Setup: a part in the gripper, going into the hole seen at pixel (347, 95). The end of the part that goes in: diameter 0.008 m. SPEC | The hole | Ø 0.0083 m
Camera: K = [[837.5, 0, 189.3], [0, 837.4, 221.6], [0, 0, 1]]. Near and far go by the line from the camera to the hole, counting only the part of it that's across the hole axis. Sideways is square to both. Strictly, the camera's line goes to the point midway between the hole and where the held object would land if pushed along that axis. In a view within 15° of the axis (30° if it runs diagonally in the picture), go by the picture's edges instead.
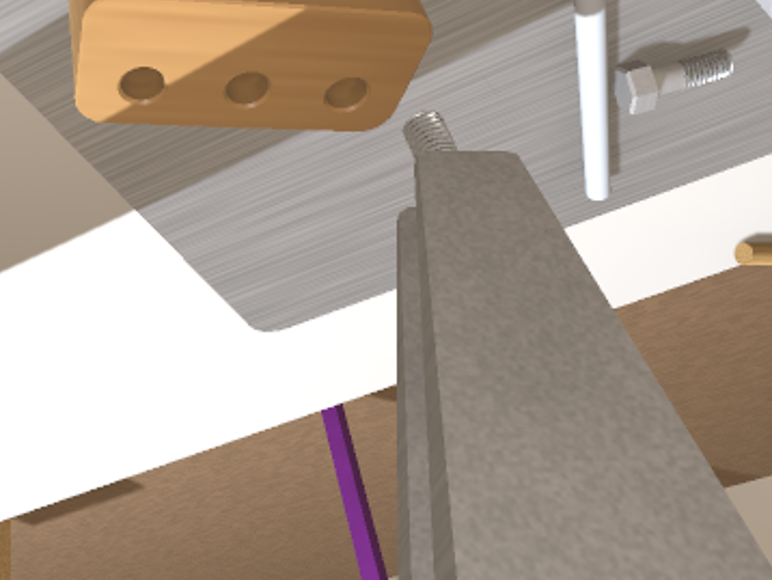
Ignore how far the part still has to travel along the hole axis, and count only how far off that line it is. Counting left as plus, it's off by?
-11 mm

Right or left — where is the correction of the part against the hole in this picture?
Left

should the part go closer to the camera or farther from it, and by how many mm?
closer to the camera, 6 mm

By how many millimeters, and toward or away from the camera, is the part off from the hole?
6 mm away from the camera.
